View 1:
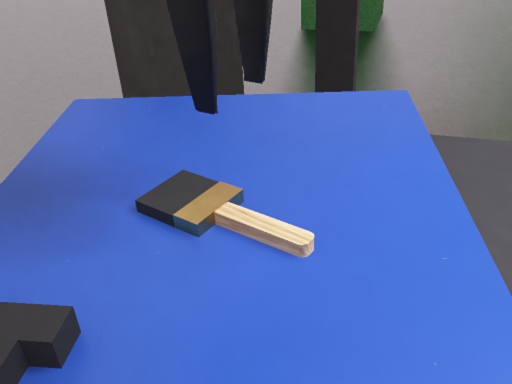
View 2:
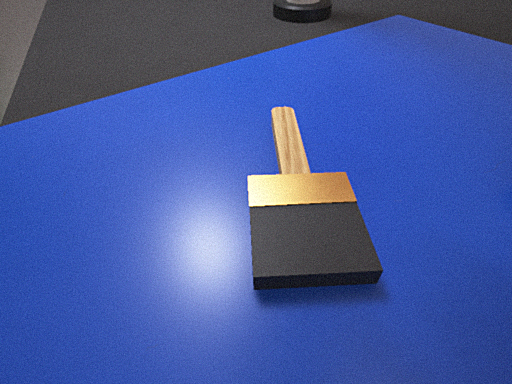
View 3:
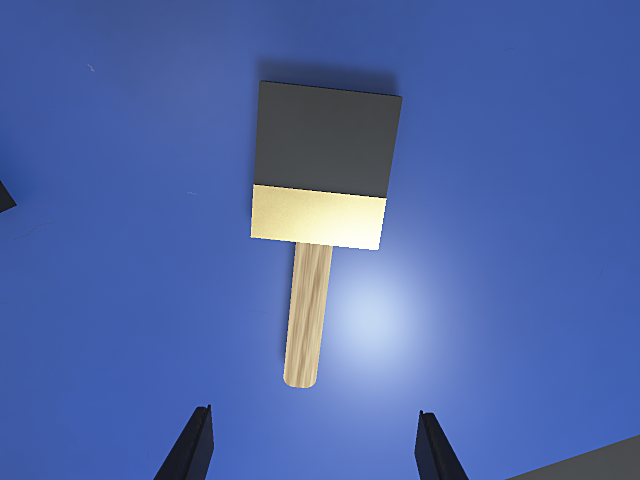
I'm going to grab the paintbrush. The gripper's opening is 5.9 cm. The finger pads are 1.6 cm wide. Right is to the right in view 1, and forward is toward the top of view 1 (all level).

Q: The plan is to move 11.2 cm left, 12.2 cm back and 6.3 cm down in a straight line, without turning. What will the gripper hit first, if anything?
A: Nothing
